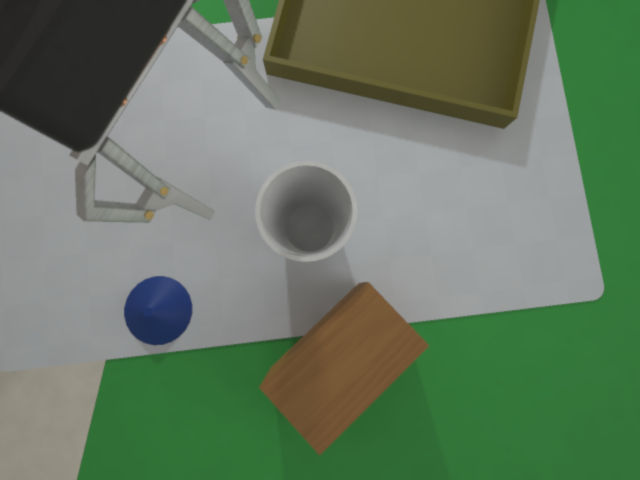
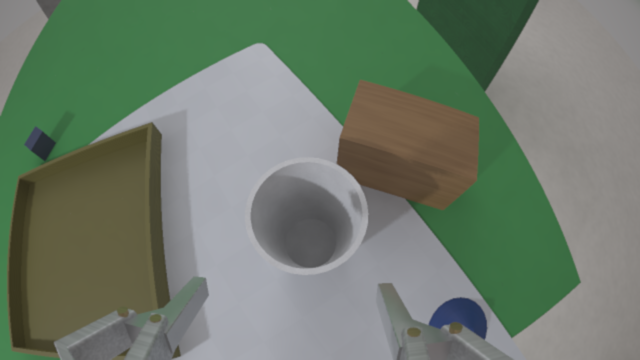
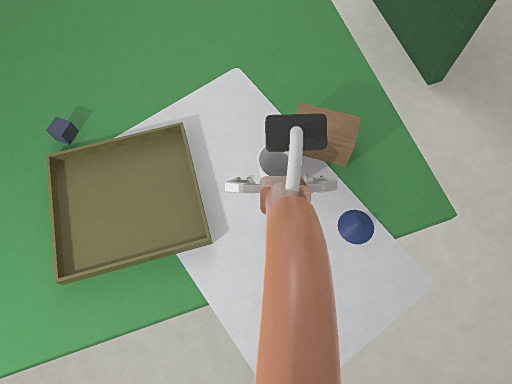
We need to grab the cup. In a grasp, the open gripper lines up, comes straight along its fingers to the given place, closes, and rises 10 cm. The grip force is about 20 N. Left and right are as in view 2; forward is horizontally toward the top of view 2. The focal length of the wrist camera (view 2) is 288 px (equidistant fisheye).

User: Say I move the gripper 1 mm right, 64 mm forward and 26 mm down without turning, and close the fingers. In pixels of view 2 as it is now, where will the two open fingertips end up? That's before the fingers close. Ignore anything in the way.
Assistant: (236, 179) and (363, 181)

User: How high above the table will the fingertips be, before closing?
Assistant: 100 mm

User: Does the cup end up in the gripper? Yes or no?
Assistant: No

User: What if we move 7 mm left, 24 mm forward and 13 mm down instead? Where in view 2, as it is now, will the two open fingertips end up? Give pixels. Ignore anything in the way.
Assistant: (208, 241) and (355, 246)

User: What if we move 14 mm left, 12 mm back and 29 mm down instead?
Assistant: (202, 309) and (340, 317)

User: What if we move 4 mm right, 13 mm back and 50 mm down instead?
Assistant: (242, 313) and (367, 317)
